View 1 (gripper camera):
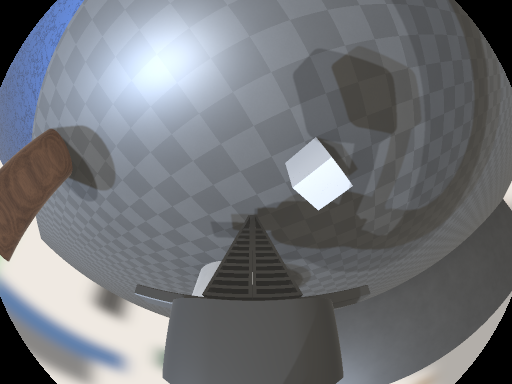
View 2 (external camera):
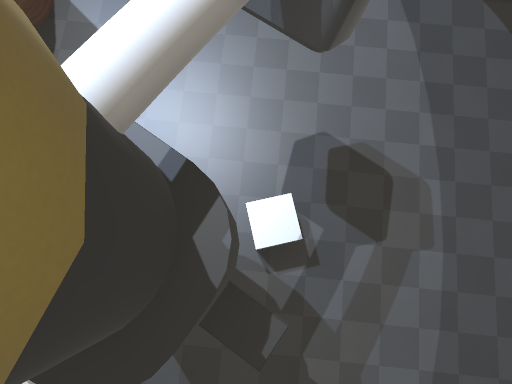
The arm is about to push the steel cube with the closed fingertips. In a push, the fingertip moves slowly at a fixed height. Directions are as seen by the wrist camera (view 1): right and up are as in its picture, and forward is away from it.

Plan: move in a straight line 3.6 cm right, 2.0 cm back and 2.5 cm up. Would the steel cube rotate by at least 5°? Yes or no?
Yes

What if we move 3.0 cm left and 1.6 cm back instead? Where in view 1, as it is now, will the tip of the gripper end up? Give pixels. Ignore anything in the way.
(202, 222)
